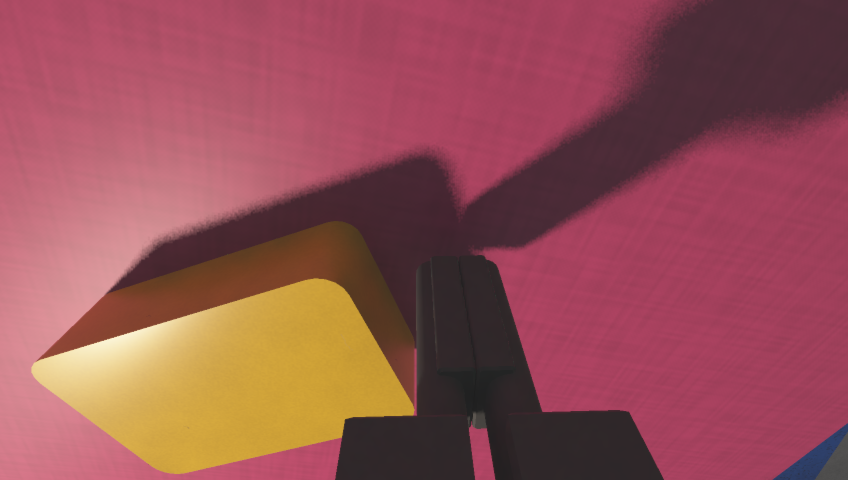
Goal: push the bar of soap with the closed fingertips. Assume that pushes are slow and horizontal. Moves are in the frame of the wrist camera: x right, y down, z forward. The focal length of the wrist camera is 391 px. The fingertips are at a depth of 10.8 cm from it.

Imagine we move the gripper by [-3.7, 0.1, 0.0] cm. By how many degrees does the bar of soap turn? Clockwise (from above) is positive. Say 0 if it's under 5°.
-13
